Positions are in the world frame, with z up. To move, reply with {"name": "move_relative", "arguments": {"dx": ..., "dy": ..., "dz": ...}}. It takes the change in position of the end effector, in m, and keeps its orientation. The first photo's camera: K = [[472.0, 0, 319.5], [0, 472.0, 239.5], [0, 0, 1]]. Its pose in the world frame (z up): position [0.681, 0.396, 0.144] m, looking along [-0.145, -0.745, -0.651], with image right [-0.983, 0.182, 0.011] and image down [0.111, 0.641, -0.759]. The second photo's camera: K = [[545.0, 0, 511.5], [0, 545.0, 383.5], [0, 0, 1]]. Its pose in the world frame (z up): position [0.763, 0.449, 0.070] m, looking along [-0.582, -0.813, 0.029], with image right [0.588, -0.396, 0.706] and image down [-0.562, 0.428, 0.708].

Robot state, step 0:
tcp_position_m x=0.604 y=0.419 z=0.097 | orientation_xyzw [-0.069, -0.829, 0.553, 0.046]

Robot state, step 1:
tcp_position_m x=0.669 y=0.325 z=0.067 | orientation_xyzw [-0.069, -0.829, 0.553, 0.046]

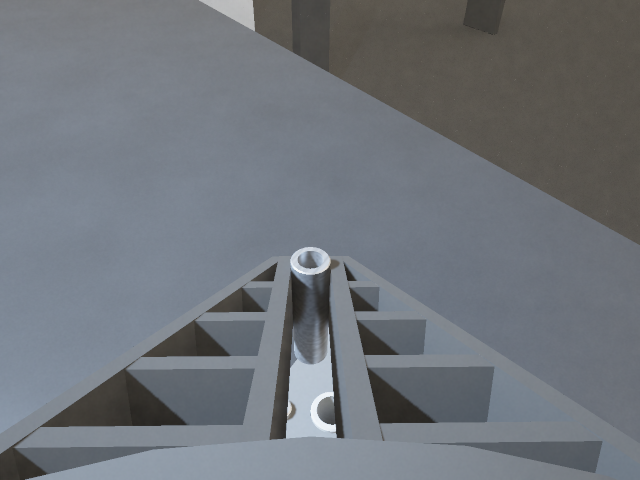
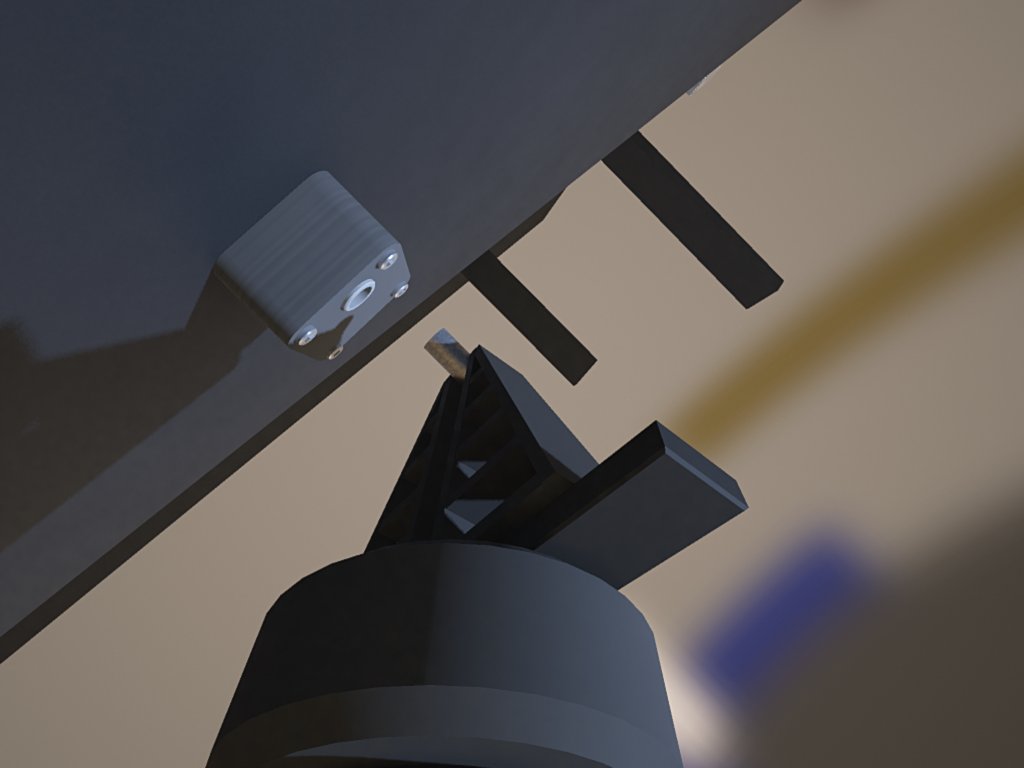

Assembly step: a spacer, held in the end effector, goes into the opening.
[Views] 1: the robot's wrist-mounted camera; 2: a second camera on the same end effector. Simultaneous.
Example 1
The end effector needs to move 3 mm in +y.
{"name": "move_relative", "arguments": {"dx": 0.000, "dy": 0.003, "dz": 0.000}}
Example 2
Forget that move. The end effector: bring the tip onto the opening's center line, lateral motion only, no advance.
{"name": "move_relative", "arguments": {"dx": -0.005, "dy": 0.004, "dz": 0.000}}
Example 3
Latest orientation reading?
[-0.069, -0.829, 0.553, 0.046]
